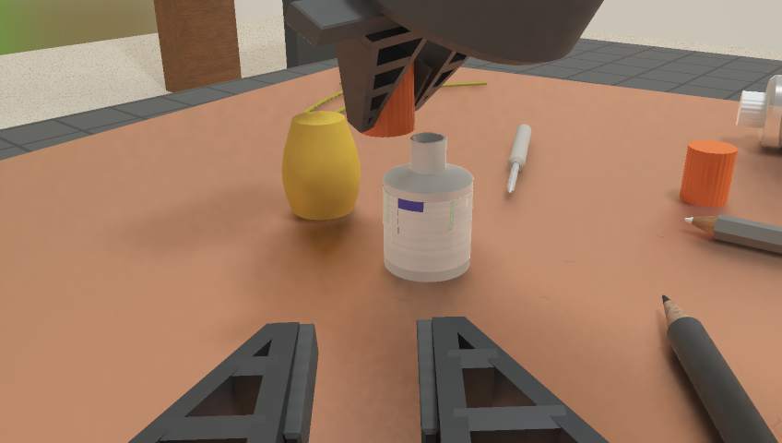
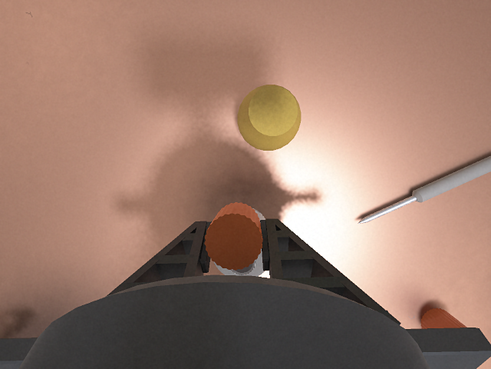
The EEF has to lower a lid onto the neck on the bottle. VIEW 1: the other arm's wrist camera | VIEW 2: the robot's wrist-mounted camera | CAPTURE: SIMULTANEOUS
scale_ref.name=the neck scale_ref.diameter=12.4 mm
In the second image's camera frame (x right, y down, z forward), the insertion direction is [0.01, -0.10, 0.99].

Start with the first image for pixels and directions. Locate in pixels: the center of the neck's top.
(428, 137)
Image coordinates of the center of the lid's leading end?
(386, 129)
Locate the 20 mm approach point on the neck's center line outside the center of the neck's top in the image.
(429, 78)
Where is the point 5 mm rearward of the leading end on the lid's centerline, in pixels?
(386, 115)
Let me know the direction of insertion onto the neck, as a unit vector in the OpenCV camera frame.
[0.01, 0.91, 0.40]
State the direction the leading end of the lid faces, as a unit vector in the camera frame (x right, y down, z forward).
[0.04, 0.91, 0.40]
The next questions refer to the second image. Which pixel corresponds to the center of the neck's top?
(241, 261)
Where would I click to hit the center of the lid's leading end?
(237, 224)
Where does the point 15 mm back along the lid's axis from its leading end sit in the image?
(235, 234)
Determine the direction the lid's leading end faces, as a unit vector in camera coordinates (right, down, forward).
[0.02, -0.08, 1.00]
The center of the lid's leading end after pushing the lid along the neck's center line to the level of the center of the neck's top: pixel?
(237, 224)
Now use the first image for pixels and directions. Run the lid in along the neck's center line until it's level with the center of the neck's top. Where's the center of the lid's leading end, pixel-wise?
(386, 130)
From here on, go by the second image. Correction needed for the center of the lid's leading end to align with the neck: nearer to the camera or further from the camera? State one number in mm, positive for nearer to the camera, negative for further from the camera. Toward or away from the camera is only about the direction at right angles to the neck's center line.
-16.5
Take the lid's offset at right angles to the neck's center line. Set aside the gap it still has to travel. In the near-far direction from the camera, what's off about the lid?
It's too near the camera.
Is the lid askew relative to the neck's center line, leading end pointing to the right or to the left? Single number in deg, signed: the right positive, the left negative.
1
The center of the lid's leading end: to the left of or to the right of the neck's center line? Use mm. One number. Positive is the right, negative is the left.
-3.3
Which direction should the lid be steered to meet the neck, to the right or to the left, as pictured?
It should be steered to the right.
